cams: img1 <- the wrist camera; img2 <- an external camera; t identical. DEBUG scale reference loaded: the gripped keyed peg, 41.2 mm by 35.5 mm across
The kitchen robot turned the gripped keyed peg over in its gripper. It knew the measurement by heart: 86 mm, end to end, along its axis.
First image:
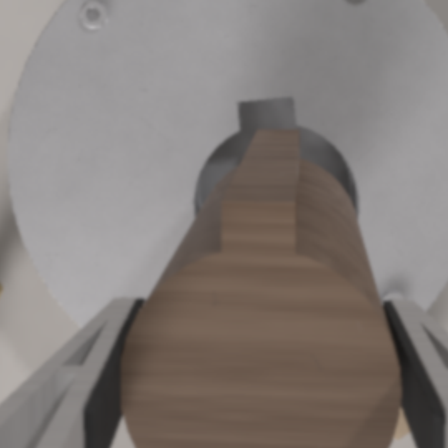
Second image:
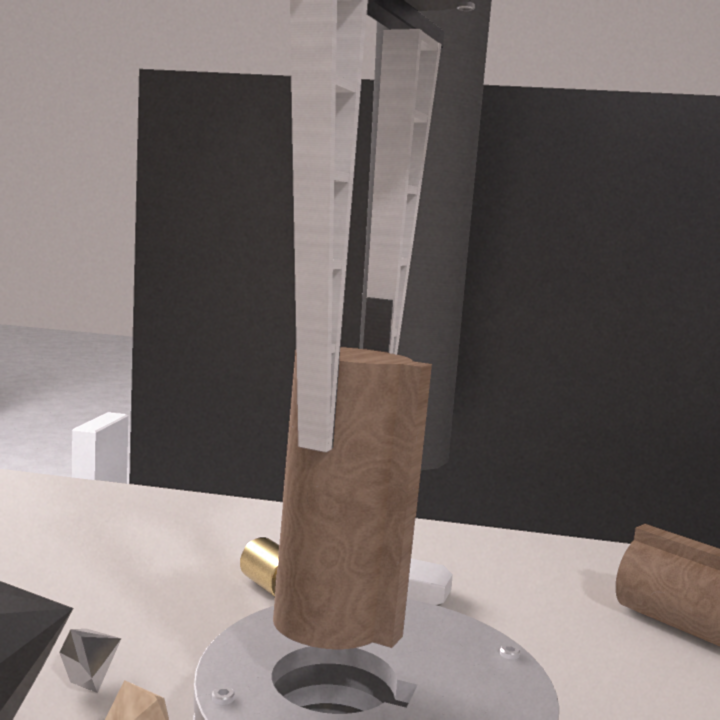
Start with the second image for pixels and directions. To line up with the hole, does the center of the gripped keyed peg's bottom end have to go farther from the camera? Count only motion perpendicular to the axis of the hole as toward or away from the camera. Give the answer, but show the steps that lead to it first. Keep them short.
Leading end at (329, 622), hole at (334, 676)
Gap along the axis ≈ 17.9 mm
Pushed straight in, it lands at (325, 674)
Its miss has a component of 1.8 px farther from the camera
Scale that way ≈ 1.71 px/mm
Offset = 1.8 / 1.71 = 1.1 mm
Answer: no
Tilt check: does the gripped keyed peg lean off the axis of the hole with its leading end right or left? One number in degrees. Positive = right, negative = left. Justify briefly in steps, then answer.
Leading end at (329, 622)
50 mm back along its center line: (343, 469)
If it were straight, that would be at (339, 470)
The difference has a component of 3.9 px right
At about 3.24 px/mm, that's 3.9 / 3.24 = 1.2 mm
Its rear end leans asin(1.2 / 50) = 1° that way, so its leading end points left
Answer: -1
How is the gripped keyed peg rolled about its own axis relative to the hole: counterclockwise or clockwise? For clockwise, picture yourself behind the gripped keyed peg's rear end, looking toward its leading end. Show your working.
Across its leading end, its midline runs from (272, 605) to (388, 639)
Matched to the hole, that would run from (269, 608) to (391, 637)
So it's rolled about 6° clockwise
Answer: clockwise
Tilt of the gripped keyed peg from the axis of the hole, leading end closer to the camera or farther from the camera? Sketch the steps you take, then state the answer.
Leading end at (329, 622)
50 mm back along its center line: (343, 469)
If it were straight, that would be at (339, 470)
The difference has a component of 2.0 px farther from the camera
At about 0.97 px/mm, that's 2.0 / 0.97 = 2.1 mm
Its rear end leans asin(2.1 / 50) = 2° that way, so its leading end points closer to the camera
Answer: closer
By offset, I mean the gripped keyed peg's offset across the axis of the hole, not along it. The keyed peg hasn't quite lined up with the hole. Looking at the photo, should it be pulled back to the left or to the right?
It should be pulled back to the right.
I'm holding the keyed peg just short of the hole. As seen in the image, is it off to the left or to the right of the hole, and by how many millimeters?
To the left, 2.9 mm
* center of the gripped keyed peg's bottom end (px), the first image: (278, 234)
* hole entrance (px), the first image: (276, 204)
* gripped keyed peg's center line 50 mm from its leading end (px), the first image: (269, 302)
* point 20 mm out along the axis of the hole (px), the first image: (277, 222)
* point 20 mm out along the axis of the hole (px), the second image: (338, 618)
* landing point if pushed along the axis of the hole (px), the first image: (277, 217)
